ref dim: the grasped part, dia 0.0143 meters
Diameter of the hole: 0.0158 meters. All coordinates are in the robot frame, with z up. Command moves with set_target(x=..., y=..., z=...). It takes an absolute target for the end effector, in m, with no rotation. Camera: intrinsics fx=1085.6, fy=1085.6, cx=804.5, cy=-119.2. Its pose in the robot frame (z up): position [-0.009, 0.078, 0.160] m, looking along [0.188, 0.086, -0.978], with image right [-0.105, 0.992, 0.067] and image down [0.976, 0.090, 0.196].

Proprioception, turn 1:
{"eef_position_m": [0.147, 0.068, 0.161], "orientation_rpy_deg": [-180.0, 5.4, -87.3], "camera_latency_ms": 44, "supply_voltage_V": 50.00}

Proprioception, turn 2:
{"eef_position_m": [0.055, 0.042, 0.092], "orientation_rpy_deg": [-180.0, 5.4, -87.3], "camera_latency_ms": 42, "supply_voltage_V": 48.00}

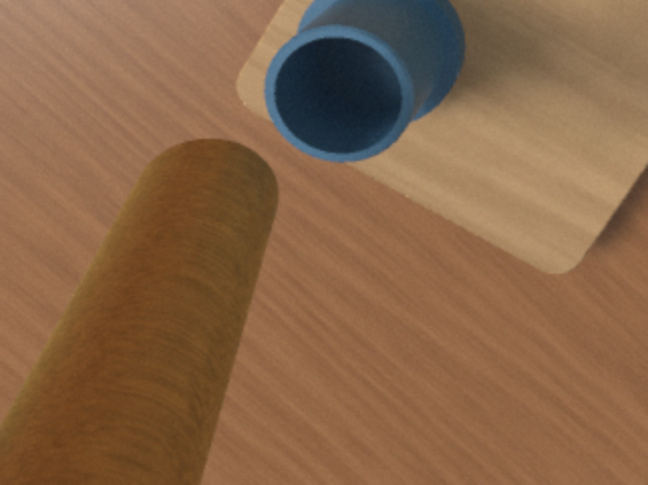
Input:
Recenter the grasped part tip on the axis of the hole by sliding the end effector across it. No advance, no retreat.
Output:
set_target(x=0.051, y=0.049, z=0.092)
